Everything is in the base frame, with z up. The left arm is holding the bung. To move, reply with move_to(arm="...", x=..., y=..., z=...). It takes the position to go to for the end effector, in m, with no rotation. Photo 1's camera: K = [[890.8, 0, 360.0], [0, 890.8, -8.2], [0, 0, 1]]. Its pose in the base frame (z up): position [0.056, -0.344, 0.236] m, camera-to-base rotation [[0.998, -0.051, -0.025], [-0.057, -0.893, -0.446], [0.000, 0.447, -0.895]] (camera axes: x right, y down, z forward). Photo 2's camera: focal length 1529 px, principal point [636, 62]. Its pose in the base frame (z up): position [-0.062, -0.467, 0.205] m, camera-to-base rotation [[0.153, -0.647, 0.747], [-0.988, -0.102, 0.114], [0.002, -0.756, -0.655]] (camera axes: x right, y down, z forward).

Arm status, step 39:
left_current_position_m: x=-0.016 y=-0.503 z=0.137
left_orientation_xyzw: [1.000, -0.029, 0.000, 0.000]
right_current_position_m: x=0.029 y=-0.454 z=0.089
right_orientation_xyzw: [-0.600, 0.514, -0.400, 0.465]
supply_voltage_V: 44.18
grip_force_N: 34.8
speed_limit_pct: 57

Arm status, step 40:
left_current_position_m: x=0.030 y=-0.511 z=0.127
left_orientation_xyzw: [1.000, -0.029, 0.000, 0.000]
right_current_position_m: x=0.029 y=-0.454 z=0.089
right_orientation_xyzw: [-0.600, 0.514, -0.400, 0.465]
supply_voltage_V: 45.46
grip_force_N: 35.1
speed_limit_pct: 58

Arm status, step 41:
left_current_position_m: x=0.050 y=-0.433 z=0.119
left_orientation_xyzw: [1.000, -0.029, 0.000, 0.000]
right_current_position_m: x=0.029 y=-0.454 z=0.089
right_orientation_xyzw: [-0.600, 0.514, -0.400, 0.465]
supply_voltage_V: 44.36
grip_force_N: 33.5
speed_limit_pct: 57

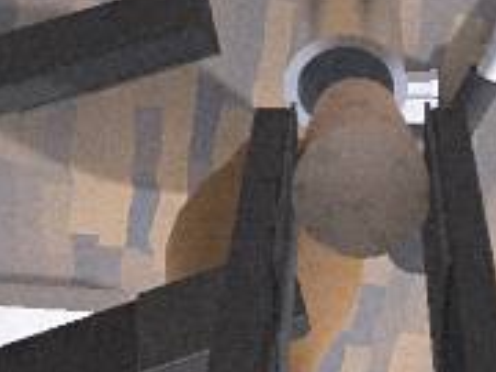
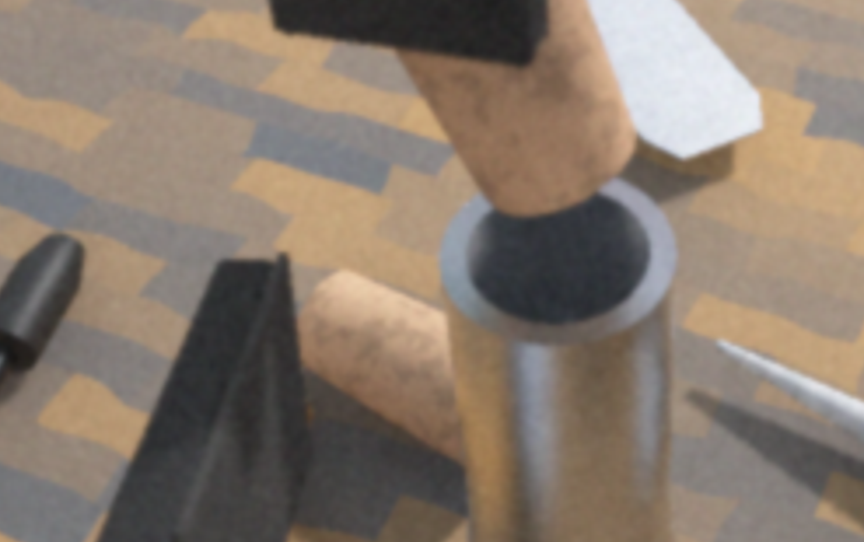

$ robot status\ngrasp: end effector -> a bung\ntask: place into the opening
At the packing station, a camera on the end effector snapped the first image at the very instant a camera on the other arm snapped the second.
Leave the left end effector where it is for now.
move_to(arm="left", x=0.050, y=-0.433, z=0.119)
